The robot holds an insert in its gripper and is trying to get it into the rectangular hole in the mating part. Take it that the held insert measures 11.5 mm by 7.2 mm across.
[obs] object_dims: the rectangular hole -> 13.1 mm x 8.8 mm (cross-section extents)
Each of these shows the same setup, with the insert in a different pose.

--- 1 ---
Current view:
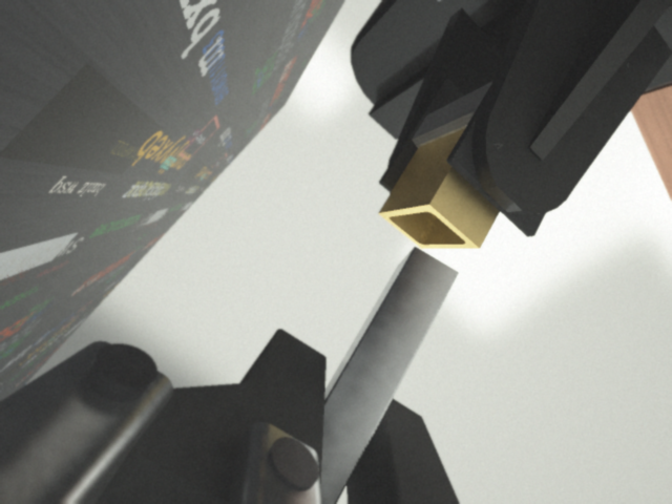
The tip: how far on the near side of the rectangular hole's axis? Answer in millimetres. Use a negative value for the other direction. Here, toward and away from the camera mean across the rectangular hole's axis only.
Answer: 4.4
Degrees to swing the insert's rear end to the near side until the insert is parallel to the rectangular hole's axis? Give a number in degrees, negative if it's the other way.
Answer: -4
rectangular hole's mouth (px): (424, 229)
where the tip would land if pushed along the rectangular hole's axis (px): (447, 230)
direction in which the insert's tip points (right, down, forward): [0.52, -0.81, 0.27]

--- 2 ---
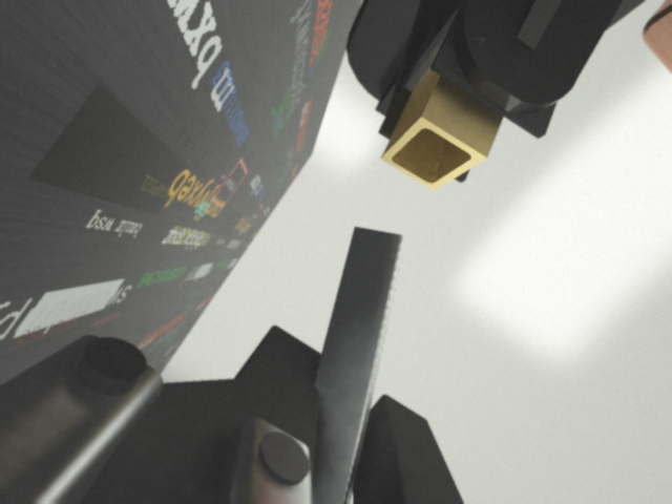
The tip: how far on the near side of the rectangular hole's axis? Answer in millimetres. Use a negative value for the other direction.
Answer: -1.9
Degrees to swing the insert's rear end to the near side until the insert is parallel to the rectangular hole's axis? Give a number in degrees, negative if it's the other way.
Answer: -3
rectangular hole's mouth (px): (428, 158)
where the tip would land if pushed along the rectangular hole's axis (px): (417, 161)
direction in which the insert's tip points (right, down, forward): [0.25, -0.91, 0.32]

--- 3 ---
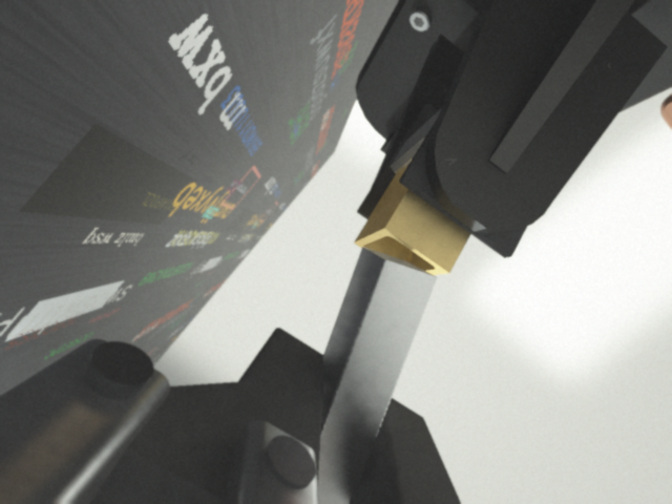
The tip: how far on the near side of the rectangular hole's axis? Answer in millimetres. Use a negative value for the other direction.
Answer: 10.4
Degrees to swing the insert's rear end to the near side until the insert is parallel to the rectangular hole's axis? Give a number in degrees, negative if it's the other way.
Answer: 19
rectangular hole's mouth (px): (396, 256)
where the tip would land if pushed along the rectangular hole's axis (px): (409, 238)
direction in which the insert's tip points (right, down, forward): [0.33, -0.94, -0.08]

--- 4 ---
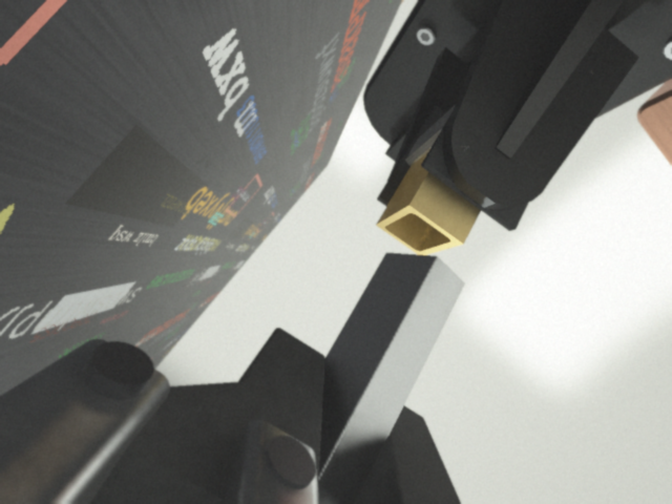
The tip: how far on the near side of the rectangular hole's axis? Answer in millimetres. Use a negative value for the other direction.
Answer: 10.4
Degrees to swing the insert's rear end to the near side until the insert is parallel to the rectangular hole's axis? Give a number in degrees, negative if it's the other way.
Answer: 0
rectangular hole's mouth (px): (415, 233)
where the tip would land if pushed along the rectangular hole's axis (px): (448, 221)
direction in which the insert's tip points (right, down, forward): [0.51, -0.82, 0.26]

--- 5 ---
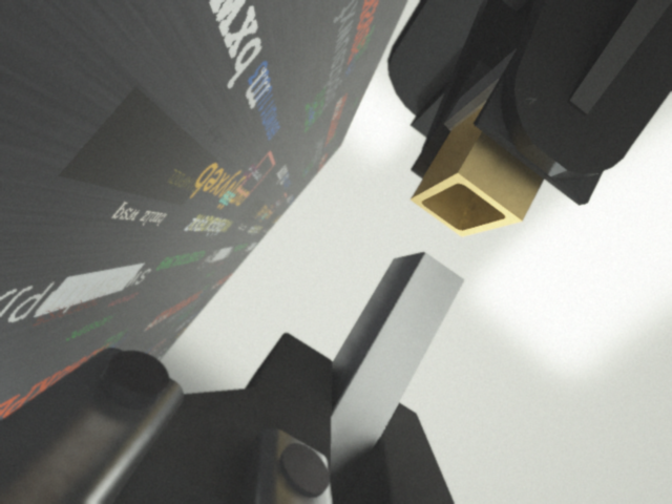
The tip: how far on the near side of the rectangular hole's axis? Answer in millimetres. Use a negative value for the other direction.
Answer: 0.0
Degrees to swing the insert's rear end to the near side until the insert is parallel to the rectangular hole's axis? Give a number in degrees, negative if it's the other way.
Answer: 0
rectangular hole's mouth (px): (459, 209)
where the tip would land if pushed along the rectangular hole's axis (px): (459, 209)
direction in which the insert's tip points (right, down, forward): [0.52, -0.83, 0.21]

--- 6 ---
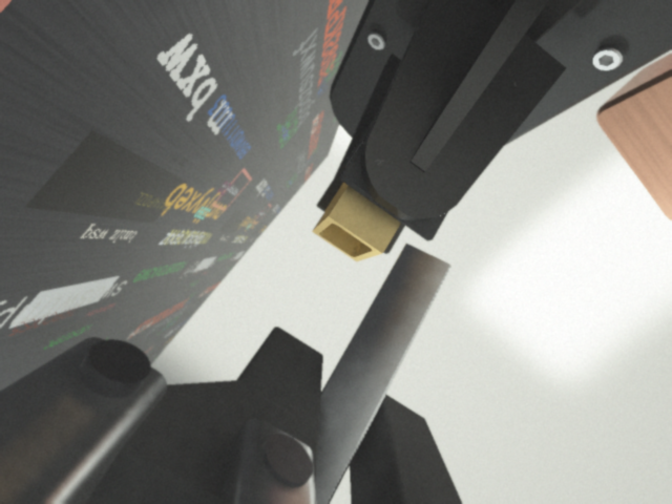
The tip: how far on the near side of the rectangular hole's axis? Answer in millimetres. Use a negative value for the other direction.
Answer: 13.1
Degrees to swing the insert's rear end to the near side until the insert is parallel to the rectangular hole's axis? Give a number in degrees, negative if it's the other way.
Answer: -5
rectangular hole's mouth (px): (343, 241)
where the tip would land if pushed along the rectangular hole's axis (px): (425, 264)
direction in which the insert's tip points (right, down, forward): [0.51, -0.80, 0.31]

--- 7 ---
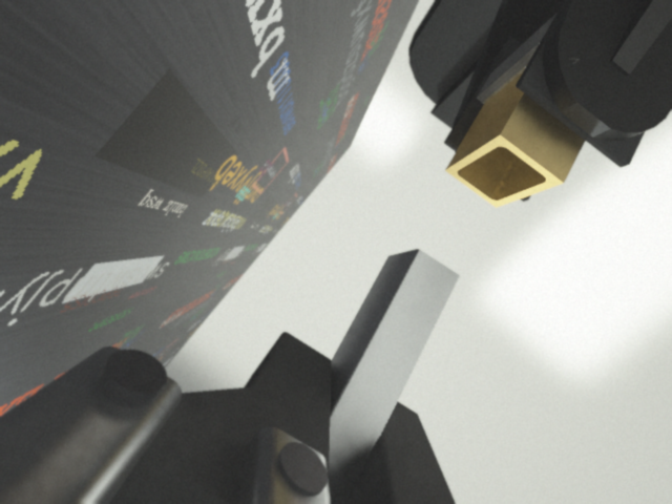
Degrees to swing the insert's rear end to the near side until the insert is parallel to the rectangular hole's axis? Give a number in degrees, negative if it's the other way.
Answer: 1
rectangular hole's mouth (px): (497, 176)
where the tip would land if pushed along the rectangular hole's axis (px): (477, 166)
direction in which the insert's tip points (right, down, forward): [0.49, -0.85, 0.20]

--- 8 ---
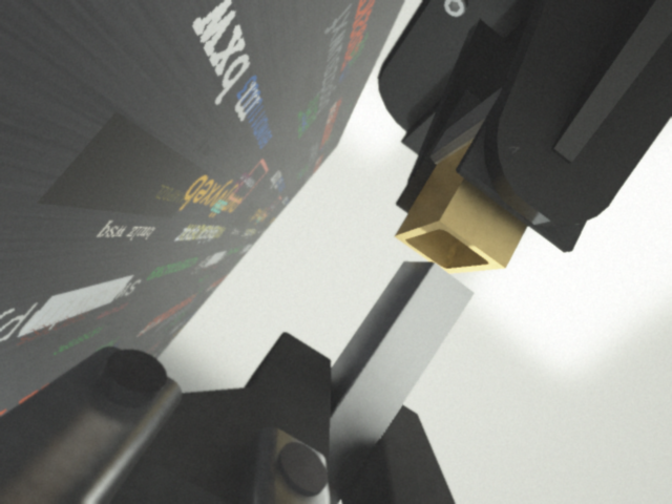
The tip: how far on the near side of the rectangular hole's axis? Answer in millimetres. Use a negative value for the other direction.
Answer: 2.1
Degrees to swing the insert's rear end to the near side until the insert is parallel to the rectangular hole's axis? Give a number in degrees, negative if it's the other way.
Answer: 5
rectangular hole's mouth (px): (443, 250)
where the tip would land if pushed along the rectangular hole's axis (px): (451, 249)
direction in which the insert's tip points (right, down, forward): [0.57, -0.81, 0.12]
